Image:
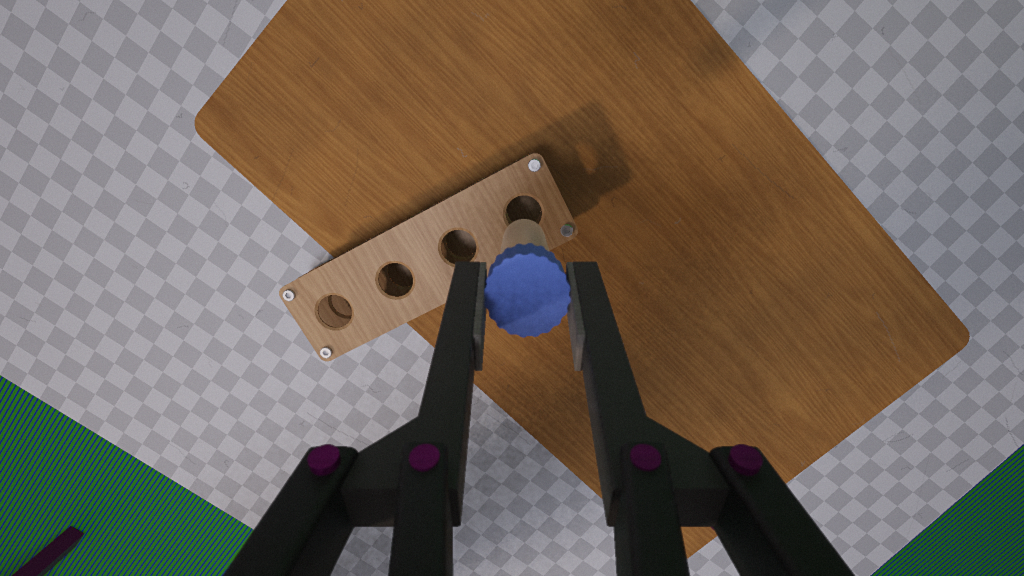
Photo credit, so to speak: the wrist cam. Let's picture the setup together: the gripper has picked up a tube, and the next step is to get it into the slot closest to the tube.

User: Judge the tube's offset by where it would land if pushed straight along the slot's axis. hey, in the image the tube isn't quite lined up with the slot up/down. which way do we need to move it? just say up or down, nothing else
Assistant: up

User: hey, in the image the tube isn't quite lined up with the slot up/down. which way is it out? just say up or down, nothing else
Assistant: down

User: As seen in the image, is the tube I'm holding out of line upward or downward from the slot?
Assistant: downward
